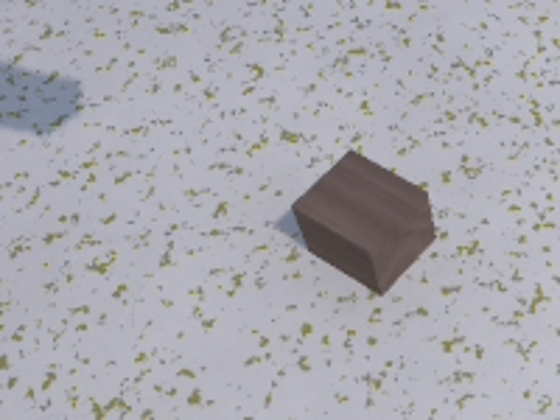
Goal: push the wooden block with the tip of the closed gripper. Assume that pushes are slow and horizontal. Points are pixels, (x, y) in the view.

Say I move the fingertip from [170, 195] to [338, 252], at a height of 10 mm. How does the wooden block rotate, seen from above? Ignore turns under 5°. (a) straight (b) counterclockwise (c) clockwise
b
